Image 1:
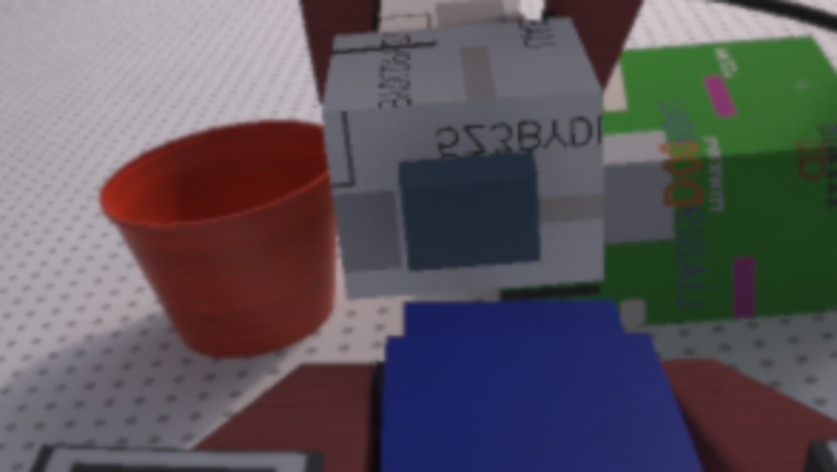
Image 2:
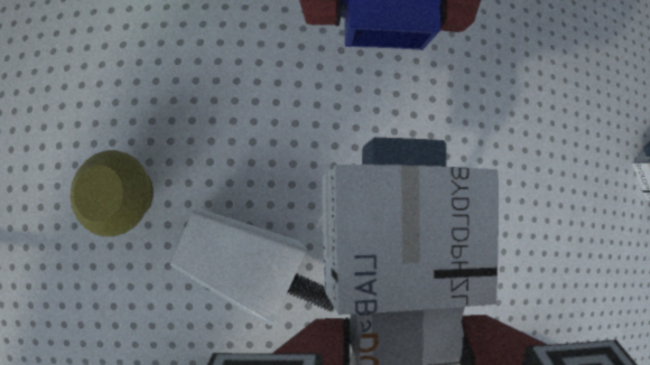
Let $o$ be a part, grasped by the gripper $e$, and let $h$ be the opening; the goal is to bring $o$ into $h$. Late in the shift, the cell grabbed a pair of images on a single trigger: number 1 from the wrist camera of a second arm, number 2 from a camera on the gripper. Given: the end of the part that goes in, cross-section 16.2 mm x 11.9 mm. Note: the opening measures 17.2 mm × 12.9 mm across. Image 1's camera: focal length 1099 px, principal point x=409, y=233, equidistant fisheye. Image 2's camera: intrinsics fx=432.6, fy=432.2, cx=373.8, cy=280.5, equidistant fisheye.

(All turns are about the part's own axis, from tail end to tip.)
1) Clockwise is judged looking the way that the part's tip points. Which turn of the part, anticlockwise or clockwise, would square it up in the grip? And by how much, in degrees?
10.4° anticlockwise

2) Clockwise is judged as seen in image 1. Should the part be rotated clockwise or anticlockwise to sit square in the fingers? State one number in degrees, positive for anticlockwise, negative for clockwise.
-10.4

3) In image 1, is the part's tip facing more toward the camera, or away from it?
toward

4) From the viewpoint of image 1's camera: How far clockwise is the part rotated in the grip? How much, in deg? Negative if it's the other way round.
-10.4

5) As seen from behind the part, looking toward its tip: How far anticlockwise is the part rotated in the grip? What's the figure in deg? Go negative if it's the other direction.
-10.4
